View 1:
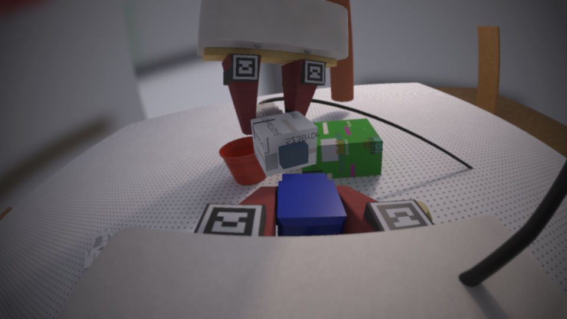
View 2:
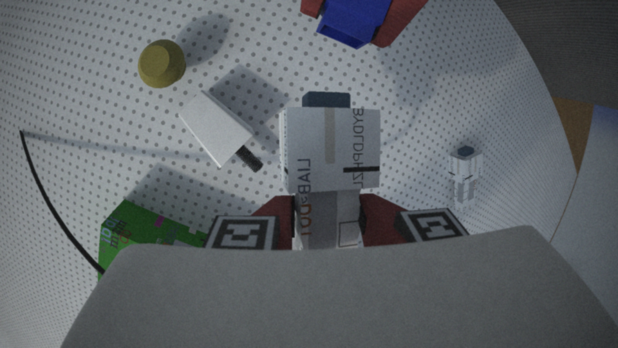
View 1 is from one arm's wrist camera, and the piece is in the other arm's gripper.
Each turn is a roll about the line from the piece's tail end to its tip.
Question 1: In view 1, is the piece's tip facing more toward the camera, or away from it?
toward

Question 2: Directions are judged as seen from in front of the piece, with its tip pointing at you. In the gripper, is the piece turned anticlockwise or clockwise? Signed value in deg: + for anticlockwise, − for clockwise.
10

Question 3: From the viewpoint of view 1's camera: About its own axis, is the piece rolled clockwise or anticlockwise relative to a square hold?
anticlockwise

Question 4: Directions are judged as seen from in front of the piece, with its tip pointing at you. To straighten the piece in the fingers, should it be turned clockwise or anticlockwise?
clockwise
